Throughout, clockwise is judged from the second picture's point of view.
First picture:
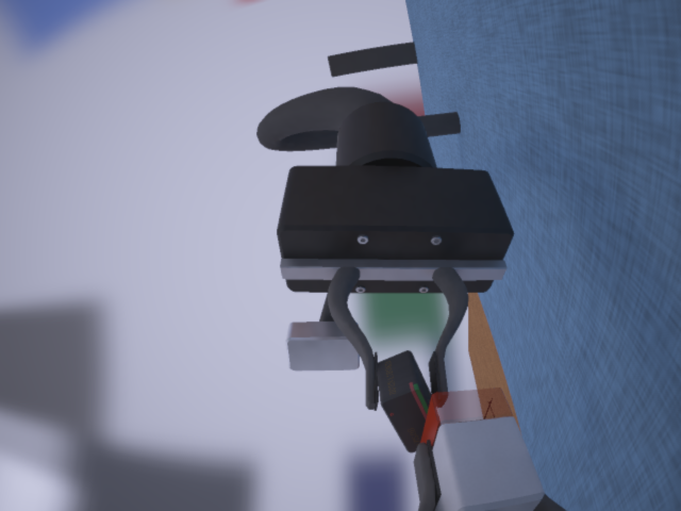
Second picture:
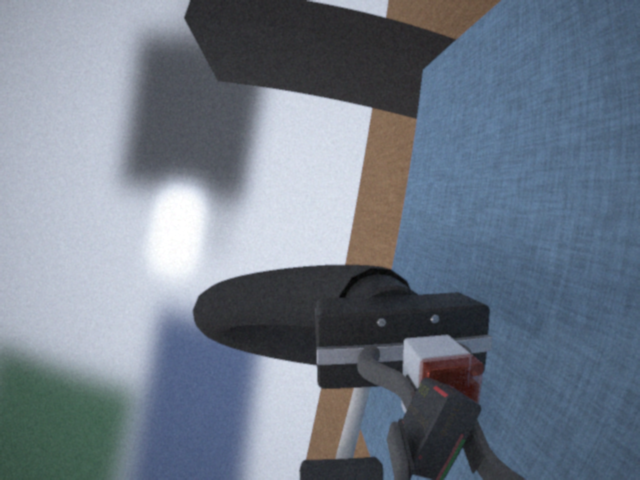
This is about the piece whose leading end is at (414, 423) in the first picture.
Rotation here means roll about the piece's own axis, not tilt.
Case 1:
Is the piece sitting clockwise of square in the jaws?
yes
